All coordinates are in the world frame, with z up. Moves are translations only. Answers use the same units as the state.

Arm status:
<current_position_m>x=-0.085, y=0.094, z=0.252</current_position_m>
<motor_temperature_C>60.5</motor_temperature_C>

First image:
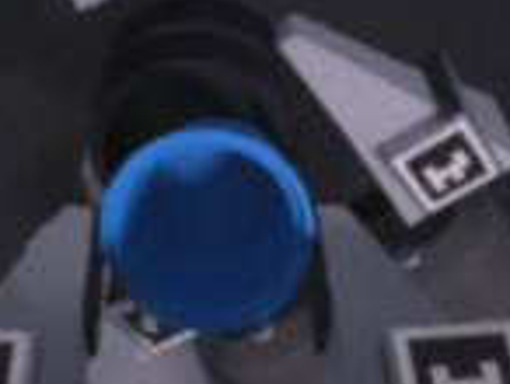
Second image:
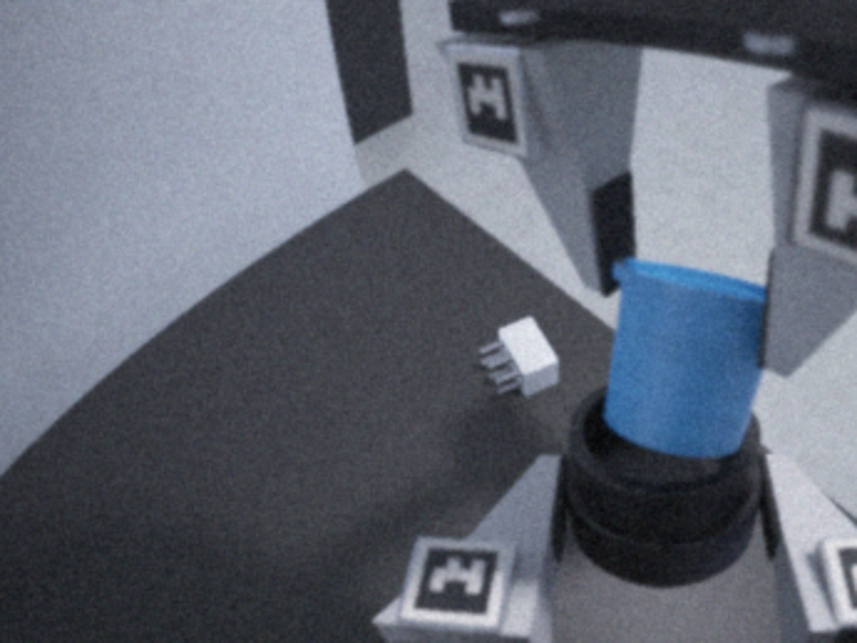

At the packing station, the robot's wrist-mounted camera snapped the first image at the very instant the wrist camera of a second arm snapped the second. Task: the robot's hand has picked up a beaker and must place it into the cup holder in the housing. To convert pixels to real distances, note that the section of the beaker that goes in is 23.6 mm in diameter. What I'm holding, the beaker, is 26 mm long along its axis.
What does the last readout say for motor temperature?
60.5 C
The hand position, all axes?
x=-0.085, y=0.094, z=0.252
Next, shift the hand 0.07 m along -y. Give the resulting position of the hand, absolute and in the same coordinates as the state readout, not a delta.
x=-0.085, y=0.024, z=0.252
